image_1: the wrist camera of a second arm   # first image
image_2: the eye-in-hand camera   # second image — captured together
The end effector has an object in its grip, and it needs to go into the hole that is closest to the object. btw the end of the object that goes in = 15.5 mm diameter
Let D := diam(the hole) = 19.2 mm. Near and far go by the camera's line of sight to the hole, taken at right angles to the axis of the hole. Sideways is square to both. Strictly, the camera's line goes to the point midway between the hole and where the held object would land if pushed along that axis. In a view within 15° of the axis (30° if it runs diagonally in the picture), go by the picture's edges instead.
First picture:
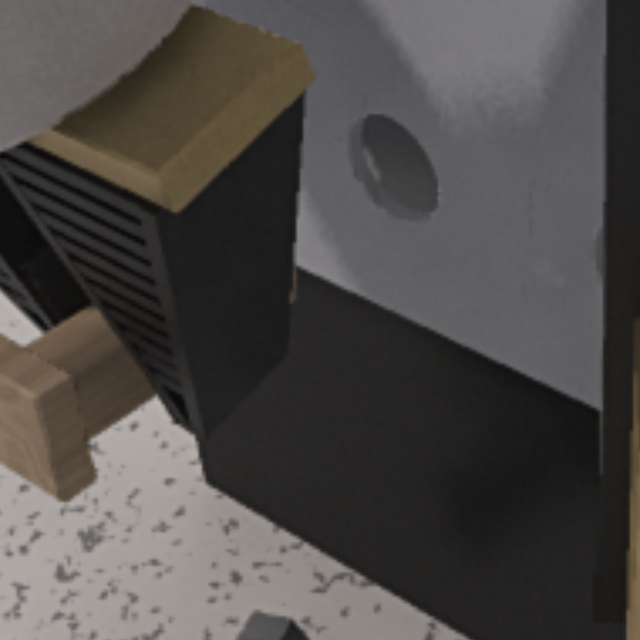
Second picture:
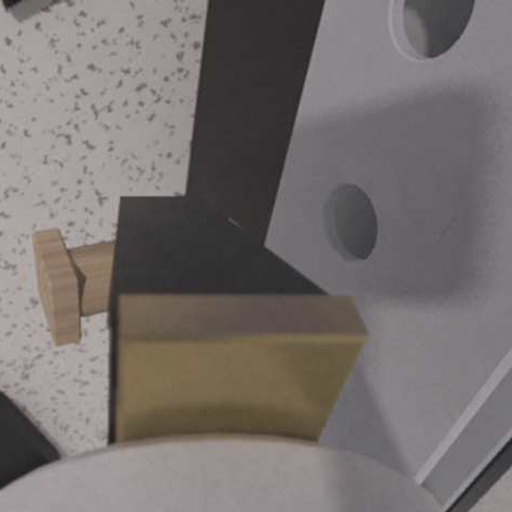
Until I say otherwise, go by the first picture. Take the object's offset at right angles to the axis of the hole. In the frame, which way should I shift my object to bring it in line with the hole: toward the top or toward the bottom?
top
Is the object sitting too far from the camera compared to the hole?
No
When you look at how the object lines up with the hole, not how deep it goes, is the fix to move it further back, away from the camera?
Yes
